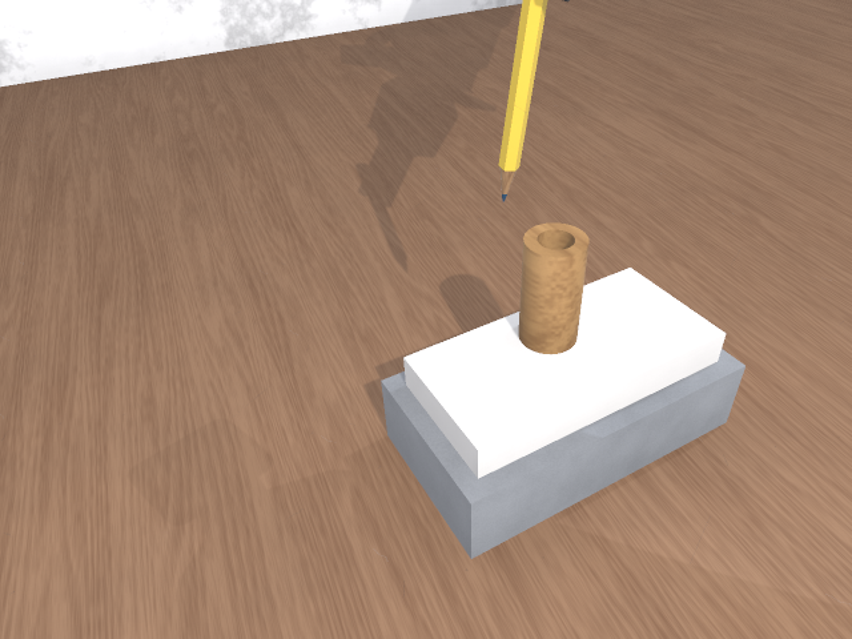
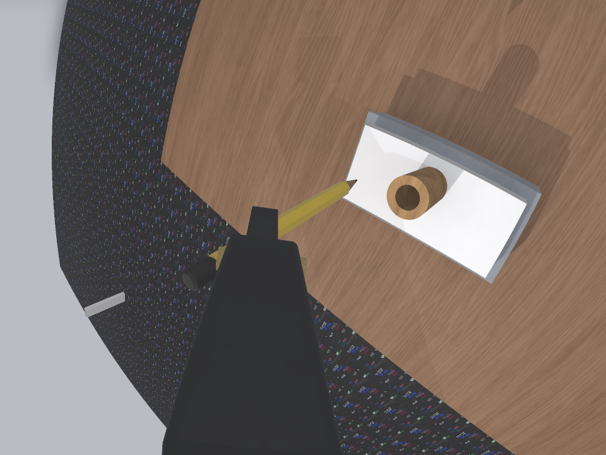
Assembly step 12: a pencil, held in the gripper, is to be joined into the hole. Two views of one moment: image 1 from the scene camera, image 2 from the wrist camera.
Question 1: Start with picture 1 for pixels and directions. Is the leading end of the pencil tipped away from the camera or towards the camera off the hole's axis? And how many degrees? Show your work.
Leading end at [503, 201]
50 mm back along its center line: [524, 70]
If it were straight, that would be at [507, 65]
The difference has a component of 3.3 px towards the camera
At about 1.05 px/mm, that's 3.3 / 1.05 = 3.1 mm
Its rear end leans asin(3.1 / 50) = 4° that way, so its leading end points away from the camera
Answer: 4° away

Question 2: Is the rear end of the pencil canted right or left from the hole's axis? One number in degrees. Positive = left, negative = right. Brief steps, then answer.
Leading end at [503, 201]
50 mm back along its center line: [524, 70]
If it were straight, that would be at [507, 65]
The difference has a component of 17.1 px right
At about 3.1 px/mm, that's 17.1 / 3.1 = 5.5 mm
Its rear end leans asin(5.5 / 50) = 6° that way, so its leading end points left
Answer: -6

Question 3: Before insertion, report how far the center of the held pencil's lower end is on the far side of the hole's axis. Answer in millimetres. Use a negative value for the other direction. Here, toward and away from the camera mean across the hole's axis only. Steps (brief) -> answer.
Picture 1: leading end at [503, 201], hole at [556, 239]
Picture 2: leading end at [356, 180], hole at [407, 197]
Let g be the gap along the axis, d the offset away from picture 1's camera, and s the offset to the right in picture 1
s ≈ -21.1 mm
In picture 1 it looks 12.8 mm out along the axis: 0.85 g + 0.53 d + 0.02 s = 12.8
In picture 2 it looks 19.1 mm out along the axis: 0.36 g - 0.93 d + 0.03 s = 19.1
Solving: g = 23.2 mm, d = -12.2 mm
Answer: -12.2

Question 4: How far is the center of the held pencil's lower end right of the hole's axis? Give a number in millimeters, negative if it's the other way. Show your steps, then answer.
Leading end at [503, 201], hole at [556, 239]
Gap along the axis ≈ 23.2 mm
Pushed straight in, it lands at [501, 253]
Its miss has a component of 53.3 px left
Scale that way ≈ 2.53 px/mm
Offset = 53.3 / 2.53 = 21.1 mm
Answer: -21.1
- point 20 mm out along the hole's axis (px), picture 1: [560, 195]
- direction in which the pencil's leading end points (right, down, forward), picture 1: [-0.05, 0.73, 0.68]
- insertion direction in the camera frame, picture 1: [0.05, 0.78, 0.63]
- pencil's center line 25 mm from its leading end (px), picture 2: [333, 193]
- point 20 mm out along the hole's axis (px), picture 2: [395, 204]
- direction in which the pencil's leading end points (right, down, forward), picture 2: [0.56, -0.38, 0.74]
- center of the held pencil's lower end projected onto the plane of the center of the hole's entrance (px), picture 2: [374, 174]

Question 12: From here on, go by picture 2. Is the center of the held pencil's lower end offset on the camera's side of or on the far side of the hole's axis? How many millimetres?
14.3 mm to the far side

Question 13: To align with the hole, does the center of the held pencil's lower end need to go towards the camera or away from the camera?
towards

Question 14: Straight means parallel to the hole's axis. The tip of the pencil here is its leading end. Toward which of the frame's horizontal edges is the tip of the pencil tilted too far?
Toward the top edge

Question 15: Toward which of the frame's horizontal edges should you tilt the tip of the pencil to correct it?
Toward the bottom edge
